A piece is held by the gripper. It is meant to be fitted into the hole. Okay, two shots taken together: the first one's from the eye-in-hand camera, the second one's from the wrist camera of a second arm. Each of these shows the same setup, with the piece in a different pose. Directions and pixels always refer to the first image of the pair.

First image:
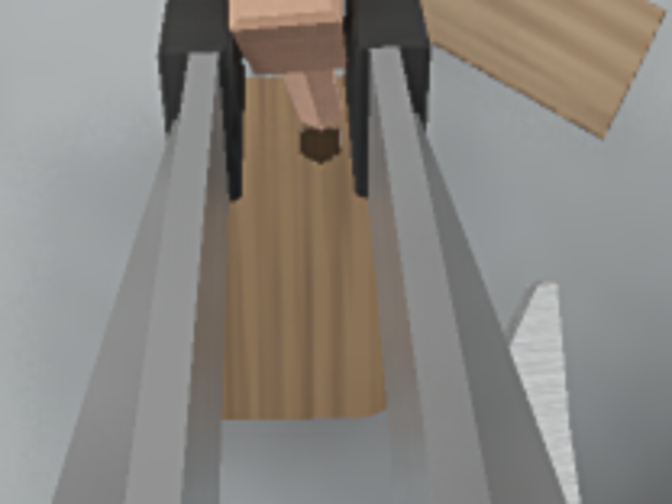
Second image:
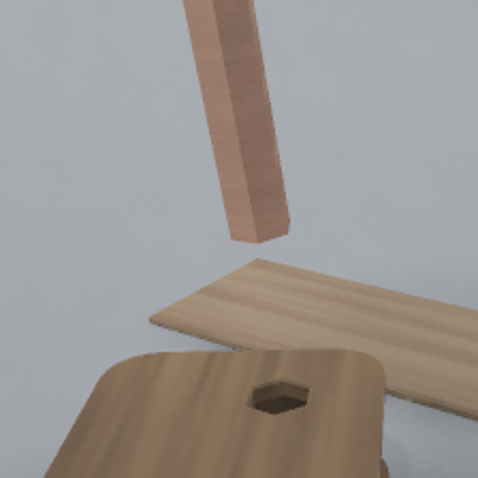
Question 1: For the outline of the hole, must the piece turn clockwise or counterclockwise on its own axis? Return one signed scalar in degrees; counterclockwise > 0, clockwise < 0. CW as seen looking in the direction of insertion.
-2.5
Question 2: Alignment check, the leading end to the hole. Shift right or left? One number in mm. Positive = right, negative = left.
0.5
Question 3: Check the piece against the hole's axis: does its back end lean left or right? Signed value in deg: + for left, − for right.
3.8
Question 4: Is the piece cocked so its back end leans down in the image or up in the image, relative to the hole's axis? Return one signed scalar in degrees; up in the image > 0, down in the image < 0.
-2.9

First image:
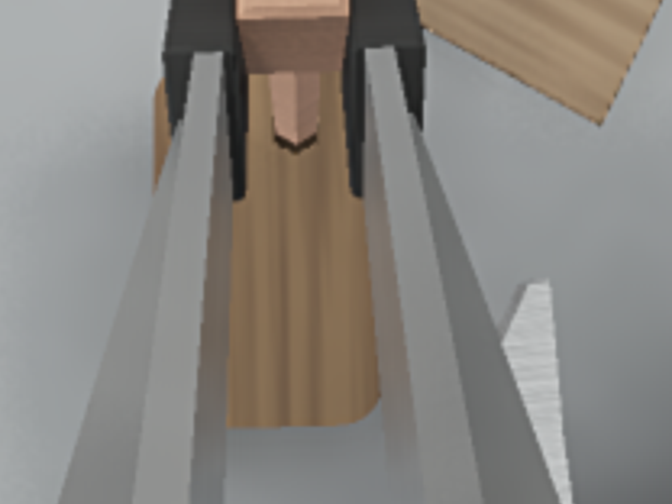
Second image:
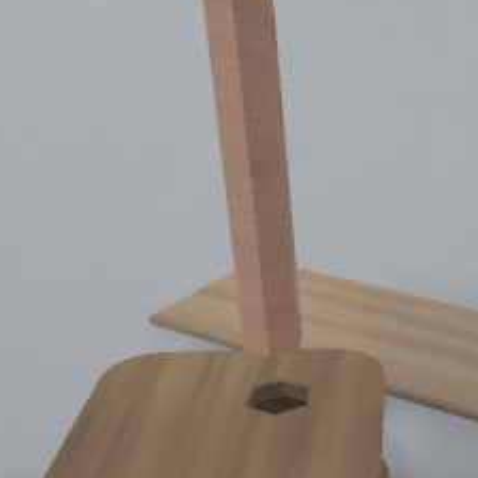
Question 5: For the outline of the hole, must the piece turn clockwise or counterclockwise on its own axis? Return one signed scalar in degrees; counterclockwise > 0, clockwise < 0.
0.0
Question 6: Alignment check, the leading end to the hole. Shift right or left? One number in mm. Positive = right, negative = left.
0.0
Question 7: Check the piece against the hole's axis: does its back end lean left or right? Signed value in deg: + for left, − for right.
0.0
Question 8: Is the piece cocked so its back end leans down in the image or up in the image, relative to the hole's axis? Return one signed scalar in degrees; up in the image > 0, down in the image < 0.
0.0

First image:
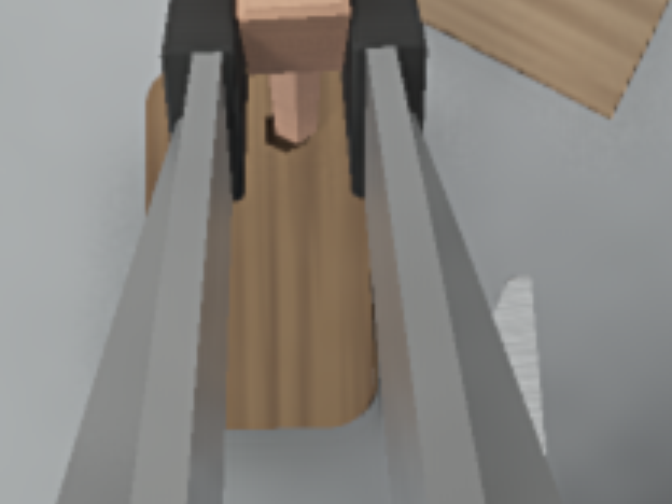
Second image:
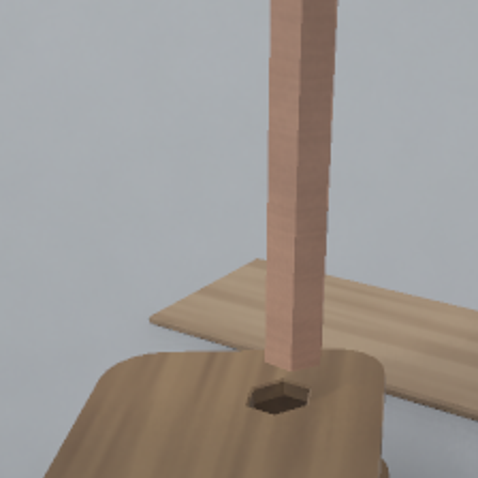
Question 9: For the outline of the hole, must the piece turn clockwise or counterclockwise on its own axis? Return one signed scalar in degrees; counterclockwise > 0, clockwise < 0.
-1.6
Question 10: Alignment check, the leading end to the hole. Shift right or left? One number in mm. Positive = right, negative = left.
-2.6
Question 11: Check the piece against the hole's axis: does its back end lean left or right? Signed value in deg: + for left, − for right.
-6.4
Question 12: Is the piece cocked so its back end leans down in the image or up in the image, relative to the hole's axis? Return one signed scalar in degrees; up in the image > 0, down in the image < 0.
-1.1

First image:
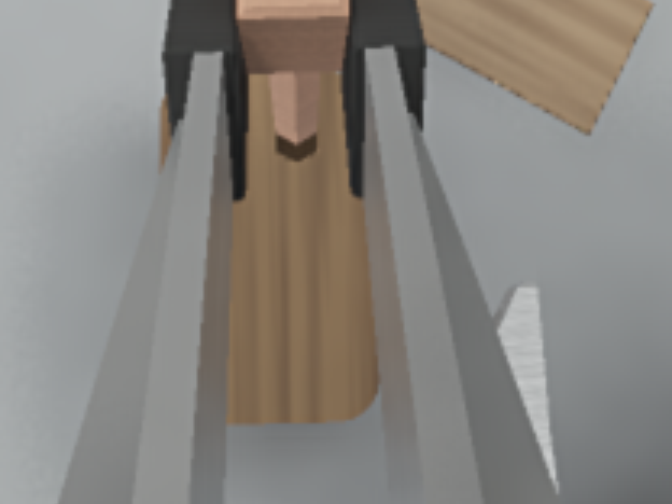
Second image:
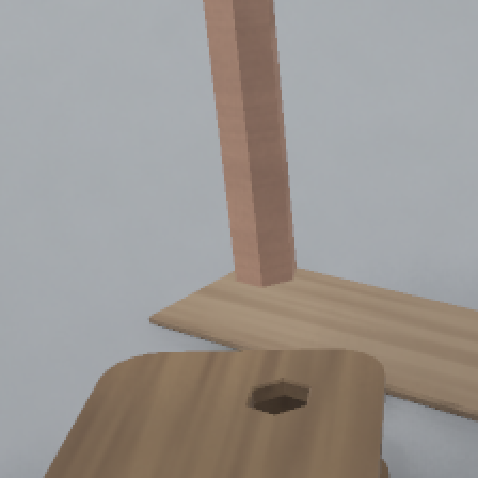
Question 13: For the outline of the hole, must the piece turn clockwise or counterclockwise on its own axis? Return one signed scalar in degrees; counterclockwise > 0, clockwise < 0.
0.0
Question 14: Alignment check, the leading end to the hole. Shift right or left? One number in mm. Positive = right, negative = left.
0.0
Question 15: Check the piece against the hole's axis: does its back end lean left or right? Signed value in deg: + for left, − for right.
0.0
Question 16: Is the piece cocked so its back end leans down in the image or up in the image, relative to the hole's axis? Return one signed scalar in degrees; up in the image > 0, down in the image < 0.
0.0

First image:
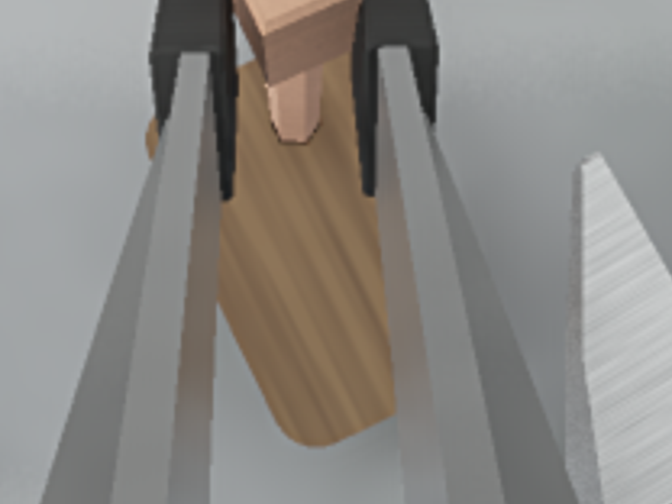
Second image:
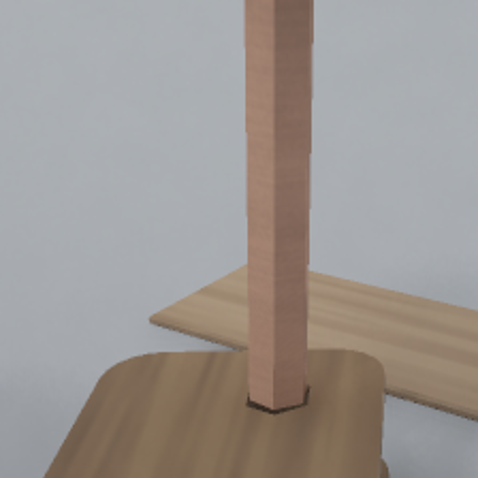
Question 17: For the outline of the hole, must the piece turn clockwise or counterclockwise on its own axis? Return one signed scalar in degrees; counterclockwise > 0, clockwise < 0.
1.3
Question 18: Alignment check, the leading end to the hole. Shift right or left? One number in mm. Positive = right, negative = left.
0.0
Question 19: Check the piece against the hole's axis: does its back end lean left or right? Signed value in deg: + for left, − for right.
-4.8
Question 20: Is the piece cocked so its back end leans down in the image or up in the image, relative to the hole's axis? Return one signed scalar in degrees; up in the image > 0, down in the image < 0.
2.1
